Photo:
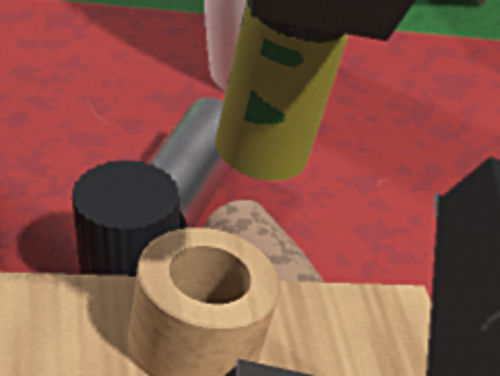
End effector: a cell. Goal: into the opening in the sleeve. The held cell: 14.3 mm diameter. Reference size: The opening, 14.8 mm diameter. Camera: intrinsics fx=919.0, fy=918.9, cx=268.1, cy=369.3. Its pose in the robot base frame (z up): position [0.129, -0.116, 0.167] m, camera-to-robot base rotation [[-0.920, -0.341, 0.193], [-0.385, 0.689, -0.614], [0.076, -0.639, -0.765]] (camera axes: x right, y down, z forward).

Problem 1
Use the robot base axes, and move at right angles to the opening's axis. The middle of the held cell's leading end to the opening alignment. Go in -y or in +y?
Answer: -y
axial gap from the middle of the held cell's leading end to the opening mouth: 30.1 mm
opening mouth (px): (210, 274)
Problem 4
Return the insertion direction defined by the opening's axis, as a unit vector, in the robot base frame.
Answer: [0.12, 0.07, -0.99]
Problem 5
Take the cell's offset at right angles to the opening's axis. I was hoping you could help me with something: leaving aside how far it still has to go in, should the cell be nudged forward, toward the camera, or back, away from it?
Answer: back
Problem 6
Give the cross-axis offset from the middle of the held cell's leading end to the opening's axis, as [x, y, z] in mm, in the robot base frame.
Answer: [4.2, -2.5, 0.3]
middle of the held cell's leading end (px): (261, 151)
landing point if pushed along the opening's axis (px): (225, 292)
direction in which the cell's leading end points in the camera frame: [-0.23, 0.62, 0.75]
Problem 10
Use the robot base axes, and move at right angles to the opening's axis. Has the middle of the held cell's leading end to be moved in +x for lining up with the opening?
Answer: yes
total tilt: 2°
